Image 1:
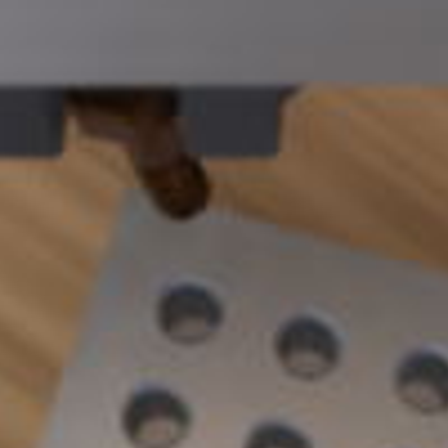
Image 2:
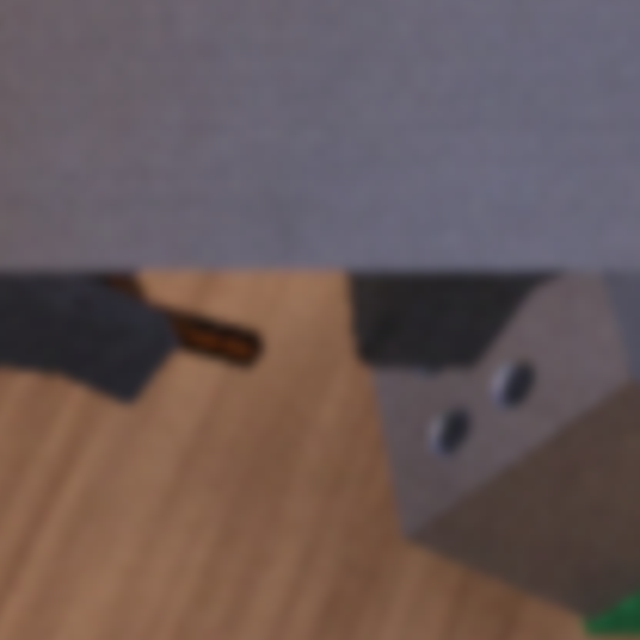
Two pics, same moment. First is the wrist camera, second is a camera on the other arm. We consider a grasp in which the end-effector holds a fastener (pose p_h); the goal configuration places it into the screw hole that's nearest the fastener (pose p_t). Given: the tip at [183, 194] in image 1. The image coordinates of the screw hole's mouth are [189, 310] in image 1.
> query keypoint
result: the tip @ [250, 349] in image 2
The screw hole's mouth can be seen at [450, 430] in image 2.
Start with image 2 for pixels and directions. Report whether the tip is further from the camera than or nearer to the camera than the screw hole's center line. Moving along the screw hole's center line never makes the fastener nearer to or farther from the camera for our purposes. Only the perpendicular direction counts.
further
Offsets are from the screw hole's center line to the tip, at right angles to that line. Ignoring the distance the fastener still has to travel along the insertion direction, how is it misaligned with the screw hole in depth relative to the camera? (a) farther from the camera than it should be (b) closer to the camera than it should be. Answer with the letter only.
a
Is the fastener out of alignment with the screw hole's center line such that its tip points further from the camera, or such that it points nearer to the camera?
further
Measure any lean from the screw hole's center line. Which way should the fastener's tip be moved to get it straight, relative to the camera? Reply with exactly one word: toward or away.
toward
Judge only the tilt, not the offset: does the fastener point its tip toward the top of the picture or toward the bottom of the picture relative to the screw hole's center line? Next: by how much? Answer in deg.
7° up
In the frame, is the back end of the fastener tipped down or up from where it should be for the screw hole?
down
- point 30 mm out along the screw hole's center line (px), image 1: [179, 211]
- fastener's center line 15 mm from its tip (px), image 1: [142, 118]
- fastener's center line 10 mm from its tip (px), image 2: [186, 331]
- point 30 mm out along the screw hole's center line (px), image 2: [261, 344]
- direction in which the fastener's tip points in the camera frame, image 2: [0.84, 0.24, 0.49]
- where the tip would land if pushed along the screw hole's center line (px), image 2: [442, 437]
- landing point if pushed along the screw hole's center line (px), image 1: [192, 297]
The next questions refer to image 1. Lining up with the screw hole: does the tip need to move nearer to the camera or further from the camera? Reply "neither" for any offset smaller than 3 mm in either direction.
neither
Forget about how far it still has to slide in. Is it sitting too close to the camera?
No
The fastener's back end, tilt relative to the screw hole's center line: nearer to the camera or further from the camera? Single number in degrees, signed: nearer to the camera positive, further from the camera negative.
-4
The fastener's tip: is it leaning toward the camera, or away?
toward
